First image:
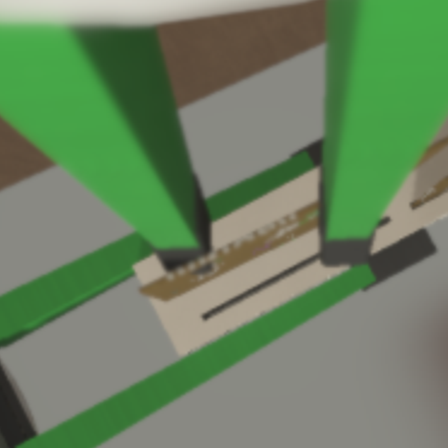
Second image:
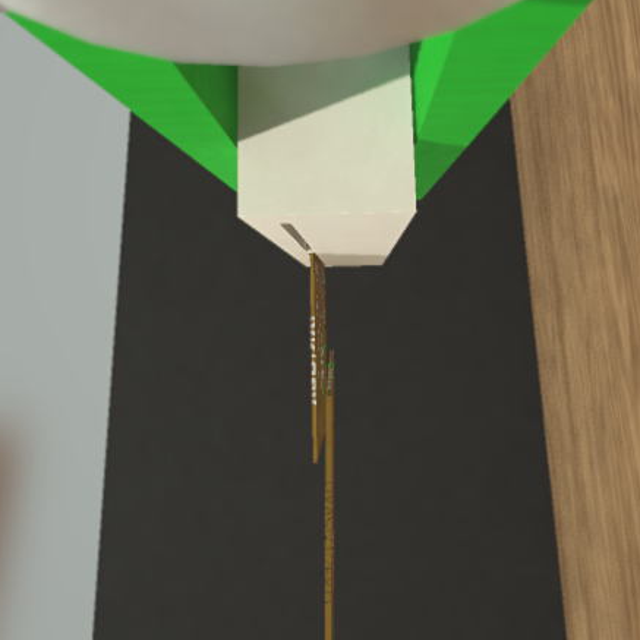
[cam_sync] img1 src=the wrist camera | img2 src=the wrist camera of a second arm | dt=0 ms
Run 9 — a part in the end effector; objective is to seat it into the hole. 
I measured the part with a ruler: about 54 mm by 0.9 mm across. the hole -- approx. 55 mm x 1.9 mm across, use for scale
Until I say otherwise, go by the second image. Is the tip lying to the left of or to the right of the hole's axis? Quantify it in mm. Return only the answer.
5.7 mm right
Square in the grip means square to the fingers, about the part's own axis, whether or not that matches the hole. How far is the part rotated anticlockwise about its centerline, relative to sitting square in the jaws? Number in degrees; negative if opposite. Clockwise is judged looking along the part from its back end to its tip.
+23.4
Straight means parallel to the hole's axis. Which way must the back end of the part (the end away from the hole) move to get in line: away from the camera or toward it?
Toward it
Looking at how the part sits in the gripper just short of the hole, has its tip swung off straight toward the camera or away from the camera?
Its tip has swung 3.2° toward the camera.
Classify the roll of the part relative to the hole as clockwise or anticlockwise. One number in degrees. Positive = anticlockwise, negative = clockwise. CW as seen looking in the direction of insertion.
-1.6
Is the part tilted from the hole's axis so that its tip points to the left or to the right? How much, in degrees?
1.4° right
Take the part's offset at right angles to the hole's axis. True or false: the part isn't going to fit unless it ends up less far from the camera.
False
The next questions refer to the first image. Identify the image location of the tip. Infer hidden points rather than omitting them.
[270, 249]
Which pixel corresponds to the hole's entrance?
[296, 268]
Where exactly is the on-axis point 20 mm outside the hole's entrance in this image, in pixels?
[297, 264]
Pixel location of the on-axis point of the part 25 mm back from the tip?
[276, 241]
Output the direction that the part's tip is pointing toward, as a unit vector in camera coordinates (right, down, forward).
[-0.04, 0.06, 1.00]
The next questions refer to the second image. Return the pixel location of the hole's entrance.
[299, 240]
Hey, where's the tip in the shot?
[330, 367]
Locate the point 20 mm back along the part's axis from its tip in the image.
[330, 475]
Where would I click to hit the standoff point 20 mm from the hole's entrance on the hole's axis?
[301, 339]
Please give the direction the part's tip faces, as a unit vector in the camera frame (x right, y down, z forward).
[0.00, -0.99, 0.11]
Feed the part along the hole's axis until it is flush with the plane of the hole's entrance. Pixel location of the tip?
[328, 237]
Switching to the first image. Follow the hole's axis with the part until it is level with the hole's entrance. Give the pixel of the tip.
[270, 255]
